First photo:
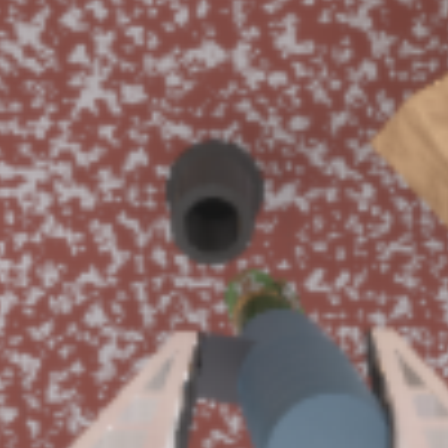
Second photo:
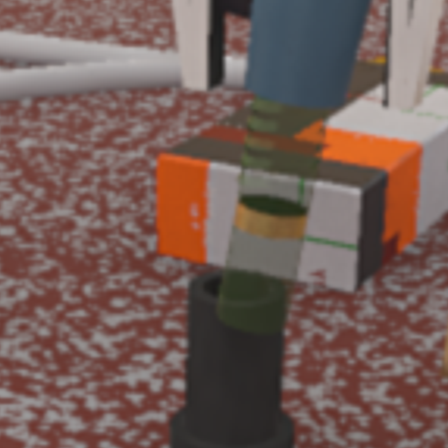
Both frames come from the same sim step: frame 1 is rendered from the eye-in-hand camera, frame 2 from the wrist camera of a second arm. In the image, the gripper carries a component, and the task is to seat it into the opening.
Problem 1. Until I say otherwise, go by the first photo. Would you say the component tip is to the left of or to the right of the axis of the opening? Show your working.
Tip at (252, 296), opening at (212, 225)
Gap along the axis ≈ 0.8 mm
Pushed straight in, it lands at (252, 294)
Its miss has a component of 41.0 px to the right
Scale that way ≈ 6.13 px/mm
Offset = 41.0 / 6.13 = 6.7 mm
So: right

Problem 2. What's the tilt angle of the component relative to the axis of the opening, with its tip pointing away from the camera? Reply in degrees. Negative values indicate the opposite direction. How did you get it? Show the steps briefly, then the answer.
Tip at (252, 296)
50 mm back along its center line: (303, 402)
If it were straight, that would be at (256, 438)
The difference has a component of 34.3 px nearer to the camera
At about 7.6 px/mm, that's 34.3 / 7.6 = 4.5 mm
Its rear end leans asin(4.5 / 50) = 5° that way, so its tip points further from the camera
So: 5

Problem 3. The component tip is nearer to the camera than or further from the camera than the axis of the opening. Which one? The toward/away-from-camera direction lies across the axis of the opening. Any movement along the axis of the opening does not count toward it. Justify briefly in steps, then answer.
The first photo: tip at (252, 296), opening at (212, 225)
The second photo: tip at (251, 320), opening at (237, 287)
Let g be the gap along the axis, d the offset away from the first photo's camera, and s the offset to the right in the first photo
s ≈ 6.7 mm
In the first photo it looks 11.1 mm out along the axis: 0.29 g + 0.96 d - 0.06 s = 11.1
In the second photo it looks -4.2 mm out along the axis: 0.93 g - 0.35 d - 0.13 s = -4.2
Solving: g = 0.8 mm, d = 11.7 mm
So: further
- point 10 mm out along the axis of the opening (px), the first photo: (210, 244)
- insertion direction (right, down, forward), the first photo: [-0.05, -0.21, 0.98]
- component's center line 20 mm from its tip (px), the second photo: (279, 174)
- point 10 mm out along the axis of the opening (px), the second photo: (240, 218)
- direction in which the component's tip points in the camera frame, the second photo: [-0.17, 0.93, 0.34]
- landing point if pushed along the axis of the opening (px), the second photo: (251, 326)

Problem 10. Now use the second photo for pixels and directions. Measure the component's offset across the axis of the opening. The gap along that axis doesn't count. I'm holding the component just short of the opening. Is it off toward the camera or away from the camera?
It's off toward the camera.

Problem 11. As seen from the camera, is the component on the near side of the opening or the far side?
near
